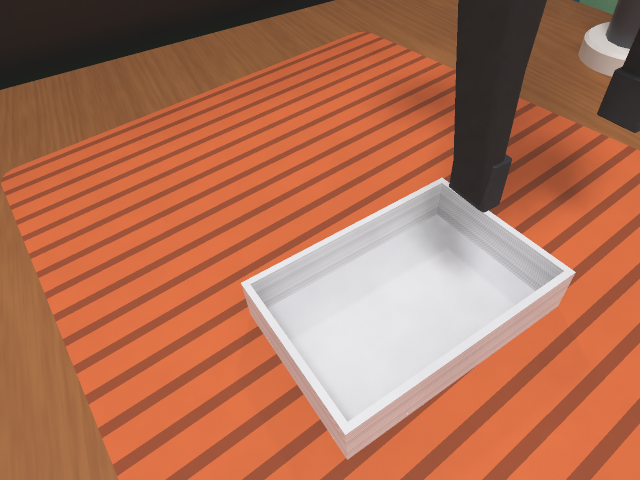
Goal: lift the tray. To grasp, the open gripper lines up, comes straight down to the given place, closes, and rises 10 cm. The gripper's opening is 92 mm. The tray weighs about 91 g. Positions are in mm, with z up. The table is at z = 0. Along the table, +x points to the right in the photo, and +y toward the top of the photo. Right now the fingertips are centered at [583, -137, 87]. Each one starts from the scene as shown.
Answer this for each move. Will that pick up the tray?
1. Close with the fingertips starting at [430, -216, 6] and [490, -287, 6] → No
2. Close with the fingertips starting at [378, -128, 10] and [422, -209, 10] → No
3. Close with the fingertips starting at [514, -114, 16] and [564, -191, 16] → No
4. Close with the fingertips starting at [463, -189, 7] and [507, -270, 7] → Yes
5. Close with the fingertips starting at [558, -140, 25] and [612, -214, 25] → Yes
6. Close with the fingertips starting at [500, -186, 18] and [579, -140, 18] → No
